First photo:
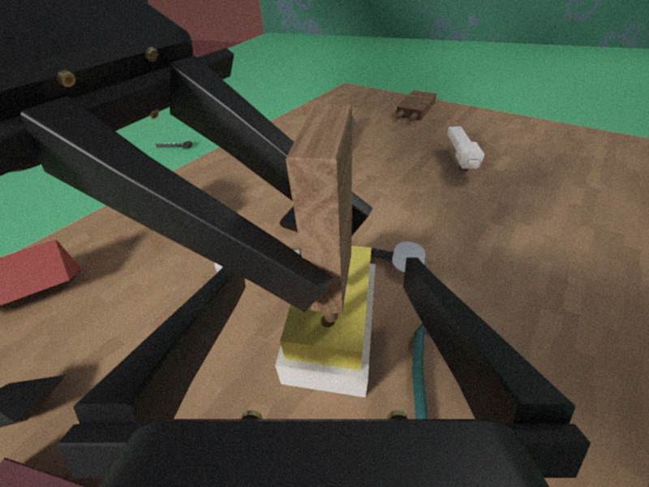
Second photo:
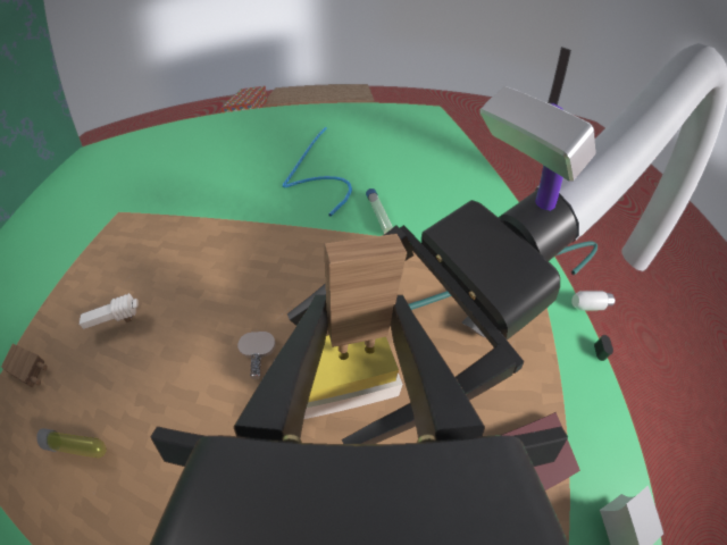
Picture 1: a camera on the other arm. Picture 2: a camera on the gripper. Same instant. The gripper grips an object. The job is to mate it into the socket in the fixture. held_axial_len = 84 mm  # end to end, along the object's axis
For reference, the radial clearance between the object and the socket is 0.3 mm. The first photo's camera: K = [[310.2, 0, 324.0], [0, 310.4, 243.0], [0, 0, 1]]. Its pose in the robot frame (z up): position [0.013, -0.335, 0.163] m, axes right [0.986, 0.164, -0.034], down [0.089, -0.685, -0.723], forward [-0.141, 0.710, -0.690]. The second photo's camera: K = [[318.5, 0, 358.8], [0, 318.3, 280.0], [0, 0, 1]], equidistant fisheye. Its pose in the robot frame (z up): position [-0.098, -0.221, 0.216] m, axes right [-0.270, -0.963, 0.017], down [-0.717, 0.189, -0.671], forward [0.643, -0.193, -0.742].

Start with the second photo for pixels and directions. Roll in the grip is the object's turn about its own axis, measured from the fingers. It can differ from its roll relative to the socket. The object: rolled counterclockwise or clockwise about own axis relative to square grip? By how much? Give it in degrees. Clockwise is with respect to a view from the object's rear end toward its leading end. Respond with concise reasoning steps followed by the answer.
Across its leading end, its midline runs from (338,350) to (374,342)
Square in the fingers, that would run from (337,345) to (374,346)
So it's rolled about 15° counterclockwise
Answer: 15 degrees counterclockwise
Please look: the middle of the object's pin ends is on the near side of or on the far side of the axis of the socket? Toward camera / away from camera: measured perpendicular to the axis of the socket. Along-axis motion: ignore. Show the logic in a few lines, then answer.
The second photo: leading end at (356,346), socket at (356,352)
The first photo: leading end at (334,300), socket at (330,305)
Let g be the gap along the axis, d the offset away from the second photo's camera, and s the offset to the right in the second photo
s ≈ -0.5 mm
In the second photo it looks 3.7 mm out along the axis: 0.49 g + 0.87 d = 3.7
In the first photo it looks 2.1 mm out along the axis: 0.57 g - 0.37 d - 0.73 s = 2.1
Solving: g = 4.3 mm, d = 1.9 mm
Answer: far side
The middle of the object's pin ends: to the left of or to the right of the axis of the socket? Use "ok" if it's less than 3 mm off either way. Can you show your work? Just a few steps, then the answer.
Leading end at (356,346), socket at (356,352)
Gap along the axis ≈ 4.2 mm
Pushed straight in, it lands at (356,349)
Its miss has a component of 0.8 px left
Scale that way ≈ 1.57 px/mm
Offset = 0.8 / 1.57 = 0.5 mm
Answer: ok
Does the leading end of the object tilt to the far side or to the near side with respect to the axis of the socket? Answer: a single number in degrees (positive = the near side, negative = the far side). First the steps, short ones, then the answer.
If it were straight, the object would be seen about 30° from end-on
It's seen about 30° from end-on
Its rear end leans 30 - 30 = 0°
Answer: 0
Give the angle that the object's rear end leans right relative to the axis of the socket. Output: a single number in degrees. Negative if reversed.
2
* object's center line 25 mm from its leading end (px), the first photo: (332,266)
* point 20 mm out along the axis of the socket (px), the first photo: (329,278)
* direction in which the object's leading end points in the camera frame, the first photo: [0.06, 0.70, 0.71]
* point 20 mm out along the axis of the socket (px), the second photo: (357,335)
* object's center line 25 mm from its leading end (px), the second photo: (358,324)
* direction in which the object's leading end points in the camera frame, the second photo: [-0.05, 0.66, 0.75]
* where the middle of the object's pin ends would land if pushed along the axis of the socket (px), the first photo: (334,305)
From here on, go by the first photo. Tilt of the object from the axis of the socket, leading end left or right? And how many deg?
2 degrees right
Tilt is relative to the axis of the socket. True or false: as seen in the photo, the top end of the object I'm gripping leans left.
True
